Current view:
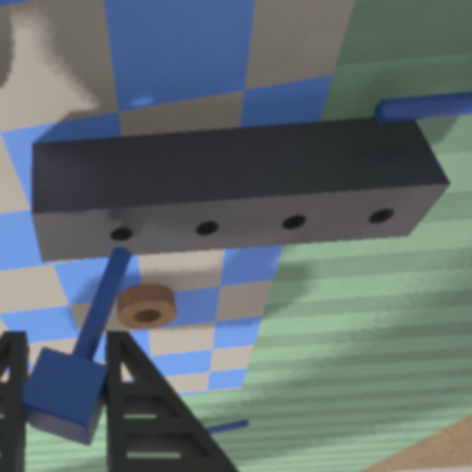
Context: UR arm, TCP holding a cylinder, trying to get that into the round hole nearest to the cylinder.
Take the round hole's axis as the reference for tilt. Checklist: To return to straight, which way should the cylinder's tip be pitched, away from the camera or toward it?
The tip should be pitched 3.6° toward the camera.
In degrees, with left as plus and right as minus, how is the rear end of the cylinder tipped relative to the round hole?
+21.5°
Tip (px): (122, 251)
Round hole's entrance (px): (121, 234)
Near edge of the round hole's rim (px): (120, 227)
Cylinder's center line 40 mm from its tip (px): (56, 425)
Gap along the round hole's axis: 3.8 mm
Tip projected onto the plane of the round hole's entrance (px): (121, 236)
